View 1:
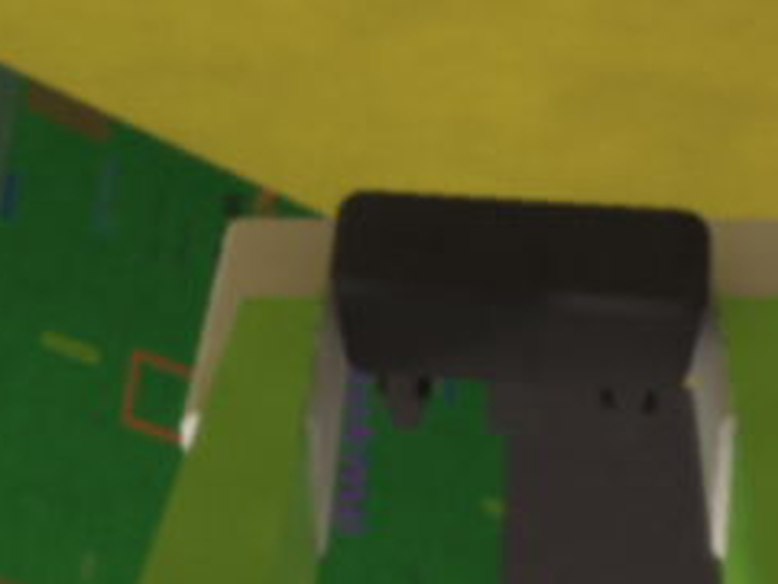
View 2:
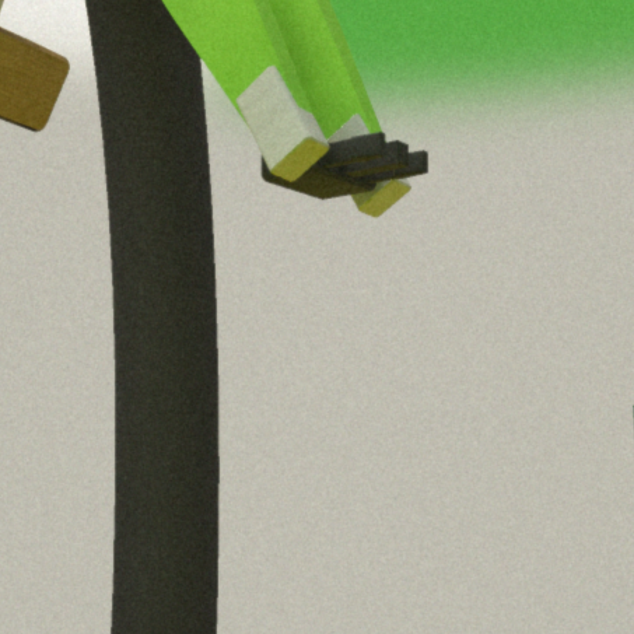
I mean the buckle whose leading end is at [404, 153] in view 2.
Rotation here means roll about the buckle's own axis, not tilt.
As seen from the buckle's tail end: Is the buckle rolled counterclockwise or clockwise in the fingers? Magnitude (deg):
Clockwise, 4 deg
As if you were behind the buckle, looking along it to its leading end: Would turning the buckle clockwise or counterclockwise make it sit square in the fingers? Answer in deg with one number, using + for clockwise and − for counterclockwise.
-4
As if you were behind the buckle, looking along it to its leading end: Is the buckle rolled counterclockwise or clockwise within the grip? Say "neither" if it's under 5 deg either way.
neither
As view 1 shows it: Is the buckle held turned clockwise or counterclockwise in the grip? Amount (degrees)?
Clockwise, 4 deg
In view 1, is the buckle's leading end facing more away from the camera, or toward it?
Away
